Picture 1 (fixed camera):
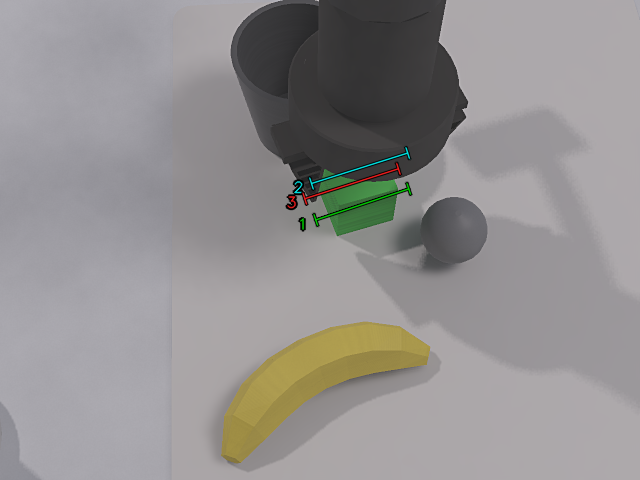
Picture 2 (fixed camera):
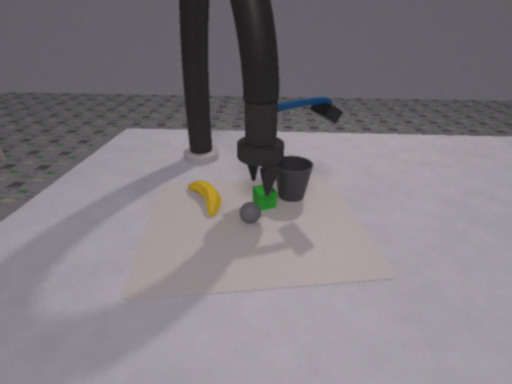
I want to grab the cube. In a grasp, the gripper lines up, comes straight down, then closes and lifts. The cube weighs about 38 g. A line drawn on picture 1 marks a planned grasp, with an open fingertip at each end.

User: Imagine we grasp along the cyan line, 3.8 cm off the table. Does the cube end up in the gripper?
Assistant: No

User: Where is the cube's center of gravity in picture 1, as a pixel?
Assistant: [356, 188]
